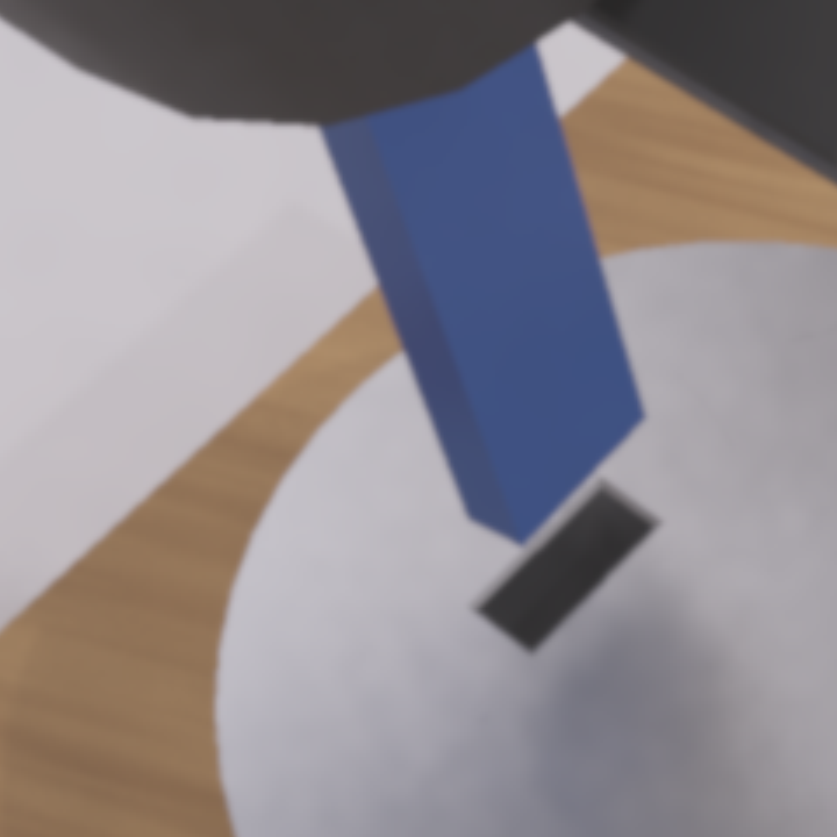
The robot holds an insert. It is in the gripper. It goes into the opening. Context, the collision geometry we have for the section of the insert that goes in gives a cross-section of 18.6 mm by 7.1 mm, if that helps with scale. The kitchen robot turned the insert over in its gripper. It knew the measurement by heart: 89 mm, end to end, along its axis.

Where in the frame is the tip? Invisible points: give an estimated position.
(559, 473)
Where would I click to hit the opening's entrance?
(566, 564)
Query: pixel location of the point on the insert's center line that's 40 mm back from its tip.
(452, 156)
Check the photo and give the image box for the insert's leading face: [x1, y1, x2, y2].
[480, 404, 637, 544]
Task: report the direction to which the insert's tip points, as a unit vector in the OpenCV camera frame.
[0.19, 0.59, 0.78]
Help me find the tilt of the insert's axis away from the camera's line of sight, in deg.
44°
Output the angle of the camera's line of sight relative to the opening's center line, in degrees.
30°
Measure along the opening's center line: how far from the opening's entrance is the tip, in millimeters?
17.3 mm
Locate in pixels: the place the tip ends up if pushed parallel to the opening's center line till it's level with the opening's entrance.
(565, 565)
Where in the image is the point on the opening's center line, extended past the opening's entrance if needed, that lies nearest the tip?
(560, 472)
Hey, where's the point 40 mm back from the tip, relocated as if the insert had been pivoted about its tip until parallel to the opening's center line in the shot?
(541, 214)
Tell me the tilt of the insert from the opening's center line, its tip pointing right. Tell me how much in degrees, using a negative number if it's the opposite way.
10
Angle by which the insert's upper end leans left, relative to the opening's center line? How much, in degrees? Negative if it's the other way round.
10
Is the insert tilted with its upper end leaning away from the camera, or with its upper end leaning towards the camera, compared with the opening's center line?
Away
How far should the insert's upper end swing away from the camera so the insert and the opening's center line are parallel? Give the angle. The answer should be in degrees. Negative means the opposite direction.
-11
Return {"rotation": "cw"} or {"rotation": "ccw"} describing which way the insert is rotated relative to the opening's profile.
{"rotation": "ccw"}
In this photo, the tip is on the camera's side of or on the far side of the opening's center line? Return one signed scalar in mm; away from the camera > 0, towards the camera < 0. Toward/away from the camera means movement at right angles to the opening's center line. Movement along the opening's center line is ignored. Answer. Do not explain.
-0.1
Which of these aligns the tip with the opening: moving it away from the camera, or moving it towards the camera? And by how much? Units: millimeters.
Away, 0.1 mm
